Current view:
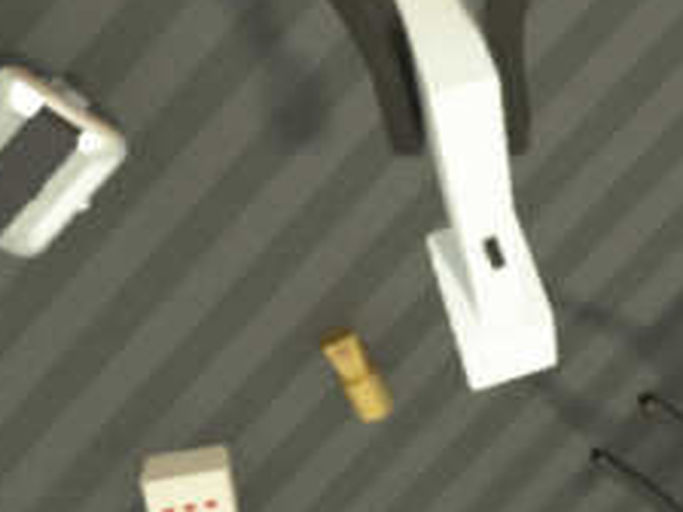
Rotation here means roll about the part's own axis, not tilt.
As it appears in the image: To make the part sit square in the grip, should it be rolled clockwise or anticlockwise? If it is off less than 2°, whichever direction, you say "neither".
Clockwise

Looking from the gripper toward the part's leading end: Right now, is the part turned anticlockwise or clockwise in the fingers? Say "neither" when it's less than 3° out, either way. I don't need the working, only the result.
Anticlockwise

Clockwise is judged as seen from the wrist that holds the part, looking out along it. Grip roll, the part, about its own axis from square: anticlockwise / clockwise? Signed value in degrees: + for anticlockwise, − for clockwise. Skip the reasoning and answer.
20

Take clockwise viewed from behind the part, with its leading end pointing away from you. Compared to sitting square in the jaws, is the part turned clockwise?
No
